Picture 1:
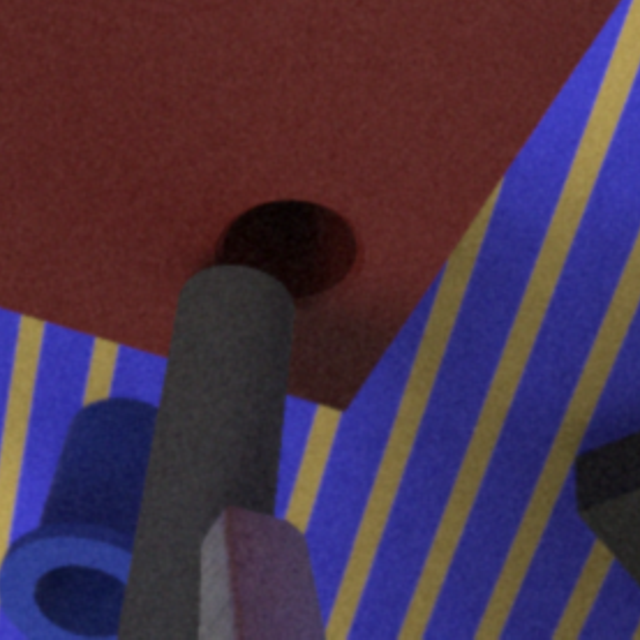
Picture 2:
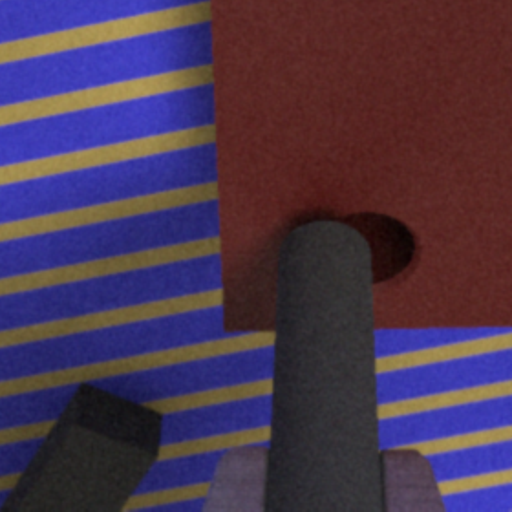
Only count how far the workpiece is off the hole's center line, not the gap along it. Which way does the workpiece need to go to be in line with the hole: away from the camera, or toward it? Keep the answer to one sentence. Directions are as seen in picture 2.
It needs to go away from the camera.
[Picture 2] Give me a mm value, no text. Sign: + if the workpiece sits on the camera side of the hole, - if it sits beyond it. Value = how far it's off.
3
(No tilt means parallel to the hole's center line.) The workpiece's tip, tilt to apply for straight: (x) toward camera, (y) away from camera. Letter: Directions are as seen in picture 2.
x
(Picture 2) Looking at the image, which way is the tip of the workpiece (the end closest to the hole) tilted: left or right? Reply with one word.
right
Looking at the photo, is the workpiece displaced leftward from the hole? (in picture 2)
Yes
